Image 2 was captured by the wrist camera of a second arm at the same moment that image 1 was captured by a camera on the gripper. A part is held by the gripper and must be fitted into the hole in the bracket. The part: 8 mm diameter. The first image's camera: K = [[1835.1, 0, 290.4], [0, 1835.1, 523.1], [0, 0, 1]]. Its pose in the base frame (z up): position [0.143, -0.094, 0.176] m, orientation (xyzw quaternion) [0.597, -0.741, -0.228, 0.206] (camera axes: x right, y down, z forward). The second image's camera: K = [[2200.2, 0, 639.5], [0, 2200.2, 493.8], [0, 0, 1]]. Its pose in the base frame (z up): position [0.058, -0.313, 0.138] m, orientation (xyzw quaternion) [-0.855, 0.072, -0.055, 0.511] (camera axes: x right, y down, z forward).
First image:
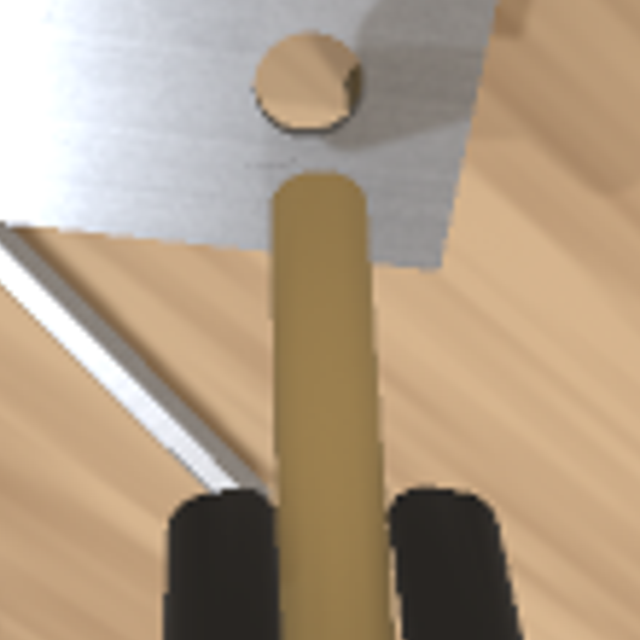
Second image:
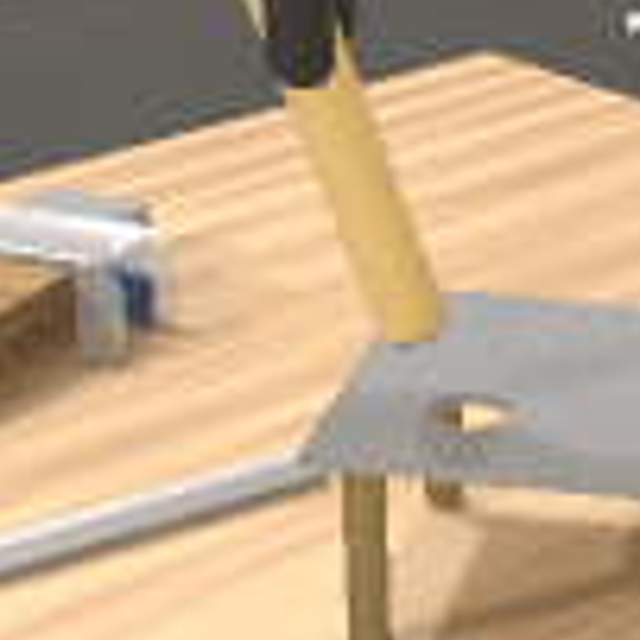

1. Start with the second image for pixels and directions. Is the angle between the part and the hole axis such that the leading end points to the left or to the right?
Right
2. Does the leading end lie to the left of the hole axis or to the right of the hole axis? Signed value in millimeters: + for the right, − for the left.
-6
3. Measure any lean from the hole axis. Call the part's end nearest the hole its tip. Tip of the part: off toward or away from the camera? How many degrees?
Toward, 2.6°
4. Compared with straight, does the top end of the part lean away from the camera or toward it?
away
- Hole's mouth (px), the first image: (309, 86)
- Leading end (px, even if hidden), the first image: (317, 196)
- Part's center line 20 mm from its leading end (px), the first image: (325, 382)
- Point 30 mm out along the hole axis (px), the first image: (326, 250)
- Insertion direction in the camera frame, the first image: [-0.03, -0.58, 0.81]
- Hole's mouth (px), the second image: (470, 409)
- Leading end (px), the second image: (417, 335)
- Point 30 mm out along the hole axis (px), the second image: (466, 158)
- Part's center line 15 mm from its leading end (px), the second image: (370, 214)
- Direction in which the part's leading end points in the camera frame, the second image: [0.30, 0.85, 0.44]
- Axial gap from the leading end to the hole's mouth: 9 mm
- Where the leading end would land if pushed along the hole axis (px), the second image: (419, 409)
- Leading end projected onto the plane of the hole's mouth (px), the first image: (313, 149)
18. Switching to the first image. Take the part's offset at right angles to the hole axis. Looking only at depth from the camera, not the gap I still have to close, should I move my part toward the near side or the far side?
Toward the near side.
